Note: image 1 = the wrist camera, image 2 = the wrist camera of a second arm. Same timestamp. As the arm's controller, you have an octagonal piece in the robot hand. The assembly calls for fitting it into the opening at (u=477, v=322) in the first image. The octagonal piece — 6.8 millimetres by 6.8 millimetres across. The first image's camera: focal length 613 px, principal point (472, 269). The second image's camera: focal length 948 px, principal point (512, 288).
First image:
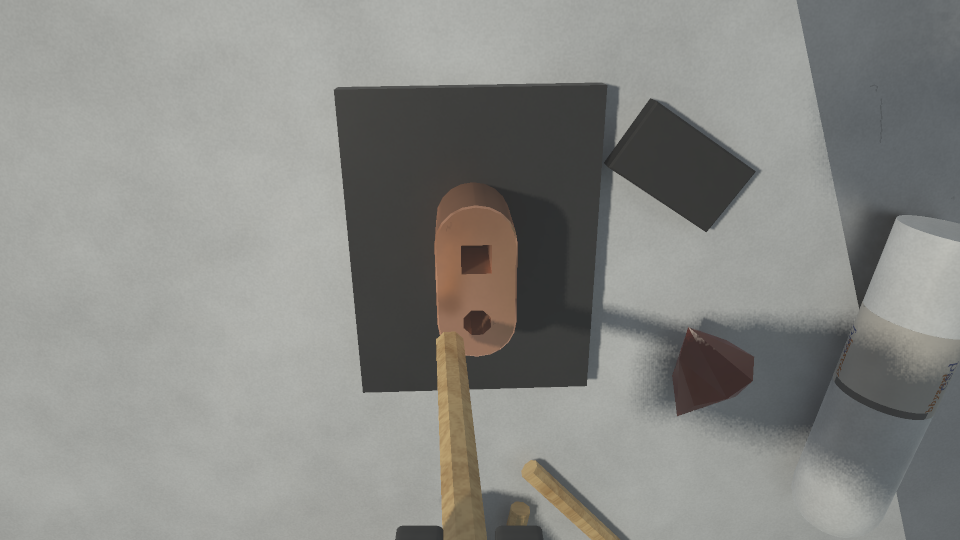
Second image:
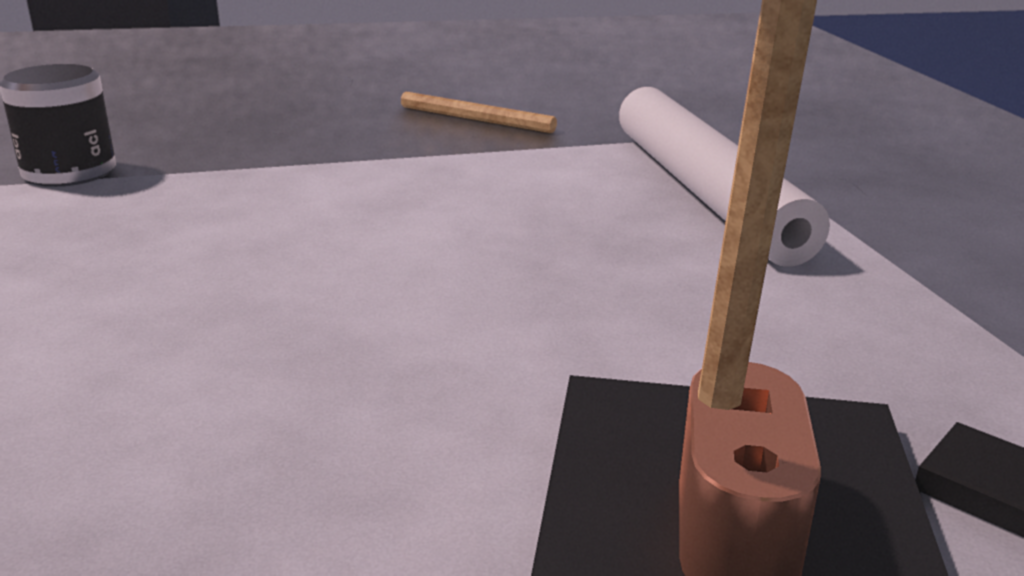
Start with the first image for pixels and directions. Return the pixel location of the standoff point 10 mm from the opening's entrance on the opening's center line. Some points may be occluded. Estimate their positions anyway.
(478, 341)
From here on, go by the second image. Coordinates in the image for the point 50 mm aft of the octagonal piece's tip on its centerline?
(771, 99)
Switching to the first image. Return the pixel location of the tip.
(449, 343)
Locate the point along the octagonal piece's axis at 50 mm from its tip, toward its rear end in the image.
(460, 484)
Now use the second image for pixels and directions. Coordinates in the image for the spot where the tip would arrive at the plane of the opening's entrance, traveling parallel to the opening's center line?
(711, 453)
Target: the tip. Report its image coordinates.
(719, 397)
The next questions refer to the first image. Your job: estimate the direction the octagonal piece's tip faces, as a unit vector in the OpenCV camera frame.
[-0.07, -0.38, 0.92]
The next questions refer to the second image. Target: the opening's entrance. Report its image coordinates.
(756, 458)
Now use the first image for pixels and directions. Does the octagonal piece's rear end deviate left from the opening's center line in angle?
no
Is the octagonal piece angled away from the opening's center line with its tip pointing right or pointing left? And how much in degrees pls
left, 2.2°
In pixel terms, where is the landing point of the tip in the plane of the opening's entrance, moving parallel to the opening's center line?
(449, 322)
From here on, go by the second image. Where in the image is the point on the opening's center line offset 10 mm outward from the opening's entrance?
(763, 408)
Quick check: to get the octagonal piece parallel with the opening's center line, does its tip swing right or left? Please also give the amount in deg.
right, 2.2°
